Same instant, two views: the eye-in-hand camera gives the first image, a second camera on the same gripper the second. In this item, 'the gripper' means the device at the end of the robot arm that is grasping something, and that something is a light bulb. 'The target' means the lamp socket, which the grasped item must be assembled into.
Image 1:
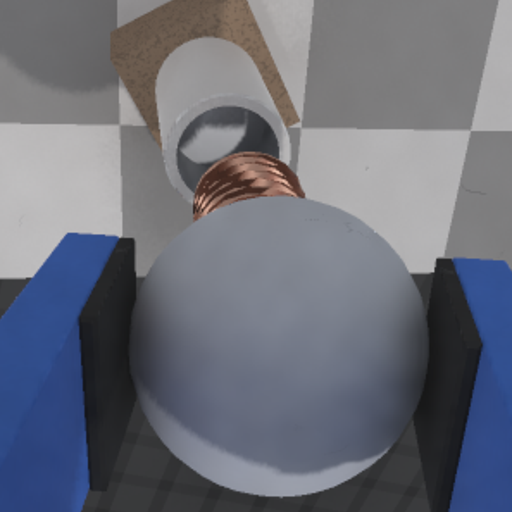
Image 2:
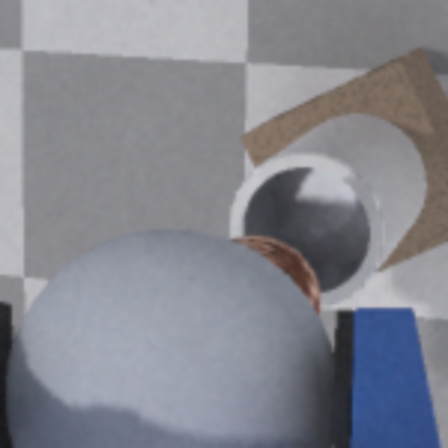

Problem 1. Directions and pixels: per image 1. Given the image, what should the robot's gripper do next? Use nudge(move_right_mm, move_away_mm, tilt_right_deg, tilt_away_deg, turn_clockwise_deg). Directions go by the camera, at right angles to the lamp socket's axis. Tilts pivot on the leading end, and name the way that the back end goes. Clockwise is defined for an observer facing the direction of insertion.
nudge(-0.9, 2.7, 2, 0, 0)
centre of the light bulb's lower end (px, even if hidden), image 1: (247, 202)
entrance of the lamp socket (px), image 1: (228, 156)
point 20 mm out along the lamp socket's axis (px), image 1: (242, 205)
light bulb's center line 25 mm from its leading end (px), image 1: (266, 289)
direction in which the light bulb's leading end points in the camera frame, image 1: [-0.10, -0.56, 0.82]
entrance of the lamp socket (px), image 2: (306, 231)
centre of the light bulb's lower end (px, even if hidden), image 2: (257, 299)
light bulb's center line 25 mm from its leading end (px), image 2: (204, 359)
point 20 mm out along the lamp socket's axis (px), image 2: (268, 266)
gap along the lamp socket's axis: 25.0 mm
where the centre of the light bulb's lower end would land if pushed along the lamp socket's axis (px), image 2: (305, 251)
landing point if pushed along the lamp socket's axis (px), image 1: (228, 140)
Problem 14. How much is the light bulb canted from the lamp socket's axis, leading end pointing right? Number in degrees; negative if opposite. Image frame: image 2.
-2
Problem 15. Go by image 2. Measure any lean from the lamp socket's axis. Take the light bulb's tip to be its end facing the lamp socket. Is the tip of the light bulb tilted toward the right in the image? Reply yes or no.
no
